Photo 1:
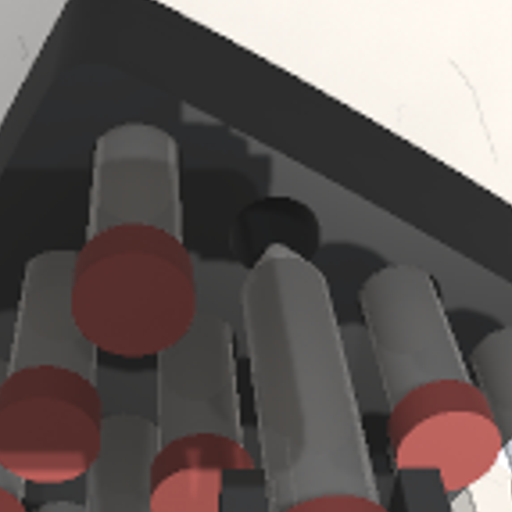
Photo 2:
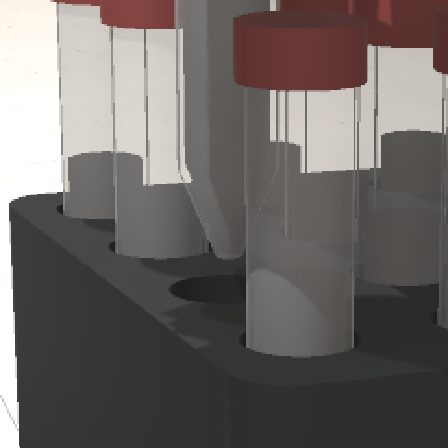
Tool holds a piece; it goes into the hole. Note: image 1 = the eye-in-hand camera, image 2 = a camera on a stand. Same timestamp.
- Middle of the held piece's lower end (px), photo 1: (276, 252)
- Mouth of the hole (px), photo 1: (275, 236)
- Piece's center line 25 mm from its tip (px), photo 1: (293, 338)
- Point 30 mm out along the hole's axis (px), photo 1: (294, 336)
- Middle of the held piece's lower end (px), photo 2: (228, 256)
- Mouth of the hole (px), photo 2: (226, 289)
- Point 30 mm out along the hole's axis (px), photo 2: (224, 79)
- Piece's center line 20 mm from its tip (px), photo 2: (227, 116)
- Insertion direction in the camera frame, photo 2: [-0.02, 0.95, 0.32]
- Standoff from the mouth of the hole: 5 mm
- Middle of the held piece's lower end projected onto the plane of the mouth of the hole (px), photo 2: (228, 288)
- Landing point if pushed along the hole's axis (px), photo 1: (273, 238)

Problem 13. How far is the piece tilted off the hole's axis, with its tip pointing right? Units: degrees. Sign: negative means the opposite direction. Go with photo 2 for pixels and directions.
0

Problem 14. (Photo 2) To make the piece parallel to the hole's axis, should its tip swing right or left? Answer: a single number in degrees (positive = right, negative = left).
0

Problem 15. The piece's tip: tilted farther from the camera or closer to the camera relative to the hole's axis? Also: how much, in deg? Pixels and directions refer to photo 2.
0°
